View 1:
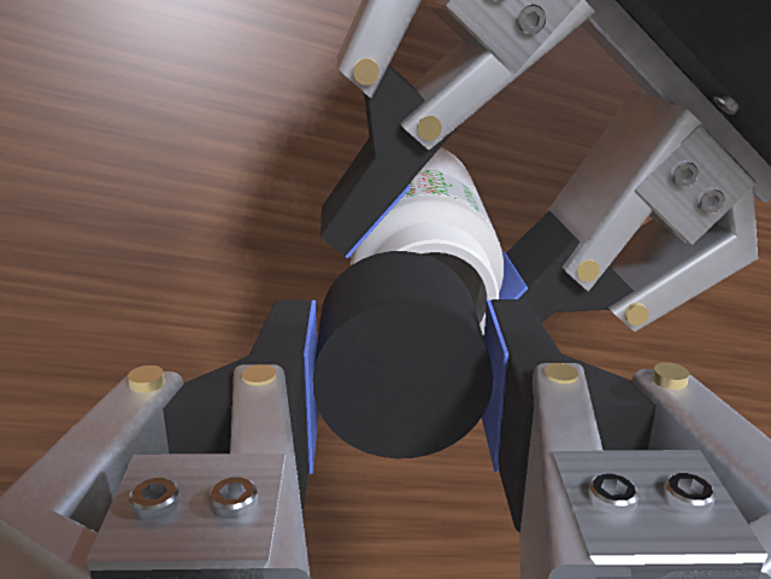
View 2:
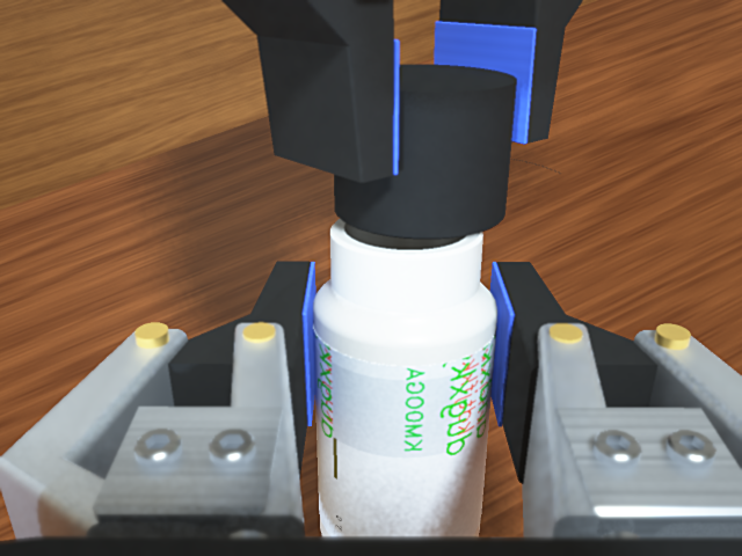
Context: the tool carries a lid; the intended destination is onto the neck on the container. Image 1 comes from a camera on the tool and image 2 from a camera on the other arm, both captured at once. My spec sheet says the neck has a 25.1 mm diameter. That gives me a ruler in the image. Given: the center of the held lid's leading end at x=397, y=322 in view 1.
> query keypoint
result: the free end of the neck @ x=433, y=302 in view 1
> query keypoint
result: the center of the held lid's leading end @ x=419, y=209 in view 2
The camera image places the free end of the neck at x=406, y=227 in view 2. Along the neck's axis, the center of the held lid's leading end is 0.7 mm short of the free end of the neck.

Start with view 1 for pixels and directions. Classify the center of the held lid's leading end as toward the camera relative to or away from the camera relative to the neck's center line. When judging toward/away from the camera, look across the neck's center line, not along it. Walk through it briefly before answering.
View 1: leading end at x=397, y=322, neck at x=433, y=302
View 2: leading end at x=419, y=209, neck at x=406, y=227
Let g be the gap along the axis, d the offset away from view 1's camera, and s the offset to the right in view 1
s ≈ -7.1 mm
In view 1 it looks 2.5 mm out along the axis: 0.44 g + 0.89 d + 0.05 s = 2.5
In view 2 it looks 3.1 mm out along the axis: 0.94 g + 0.21 d - 0.26 s = 3.1
Solving: g = 0.7 mm, d = 2.9 mm
Answer: Away
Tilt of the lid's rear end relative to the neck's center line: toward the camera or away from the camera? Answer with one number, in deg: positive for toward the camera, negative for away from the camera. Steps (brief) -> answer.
Leading end at x=397, y=322
20 mm back along its center line: x=402, y=376
If it were straight, that would be at x=402, y=377
The difference has a component of 0.8 px toward the camera
At about 5.17 px/mm, that's 0.8 / 5.17 = 0.2 mm
Its rear end leans asin(0.2 / 20) = 1° that way, so its leading end points away from the camera
Answer: 1
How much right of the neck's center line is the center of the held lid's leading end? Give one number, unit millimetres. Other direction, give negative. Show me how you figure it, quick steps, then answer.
Leading end at x=397, y=322, neck at x=433, y=302
Gap along the axis ≈ 0.7 mm
Pushed straight on, it lands at x=397, y=320
Its miss has a component of 37.5 px left
Scale that way ≈ 5.26 px/mm
Offset = 37.5 / 5.26 = 7.1 mm
Answer: -7.1
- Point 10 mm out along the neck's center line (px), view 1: x=437, y=327
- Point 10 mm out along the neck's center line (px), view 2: x=407, y=168
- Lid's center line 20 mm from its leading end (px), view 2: x=423, y=92
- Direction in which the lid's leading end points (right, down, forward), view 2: [-0.01, 0.91, 0.41]
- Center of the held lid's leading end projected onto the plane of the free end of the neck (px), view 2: x=419, y=213
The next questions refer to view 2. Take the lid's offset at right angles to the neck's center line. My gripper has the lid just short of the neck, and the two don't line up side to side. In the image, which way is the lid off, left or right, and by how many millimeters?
Right, 2.1 mm
